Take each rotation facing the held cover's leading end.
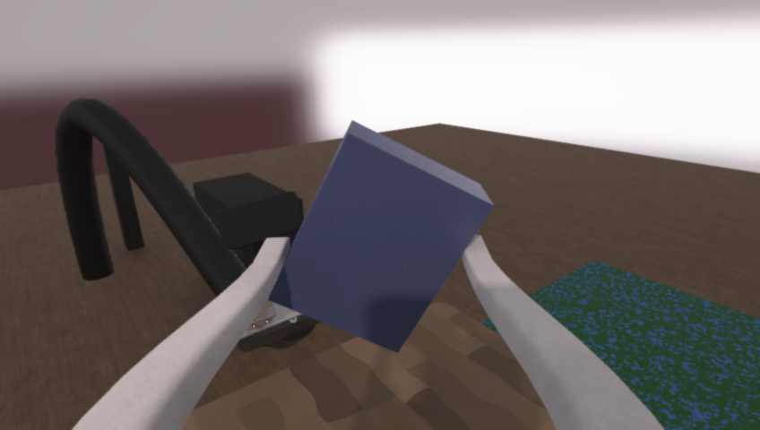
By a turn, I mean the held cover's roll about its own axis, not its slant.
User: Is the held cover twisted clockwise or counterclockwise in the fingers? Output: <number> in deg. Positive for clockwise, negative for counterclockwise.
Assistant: -28
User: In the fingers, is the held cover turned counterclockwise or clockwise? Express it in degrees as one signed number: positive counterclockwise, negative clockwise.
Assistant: 28
